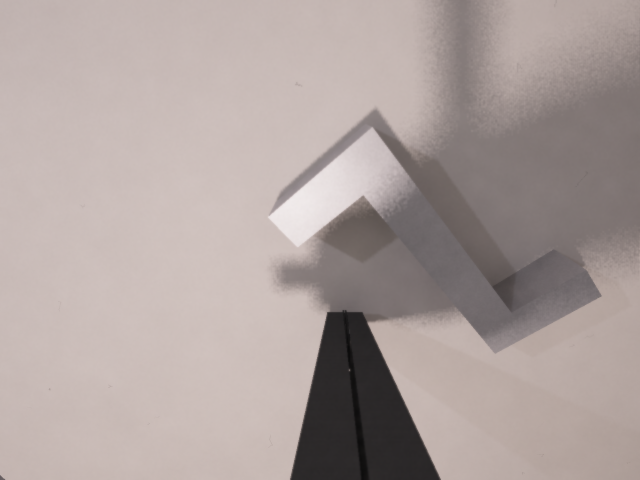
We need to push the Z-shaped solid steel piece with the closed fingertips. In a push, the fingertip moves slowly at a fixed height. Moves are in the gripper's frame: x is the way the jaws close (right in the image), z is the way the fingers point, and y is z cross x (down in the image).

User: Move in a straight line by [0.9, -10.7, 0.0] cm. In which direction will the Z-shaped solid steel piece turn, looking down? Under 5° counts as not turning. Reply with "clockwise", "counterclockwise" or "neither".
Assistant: clockwise
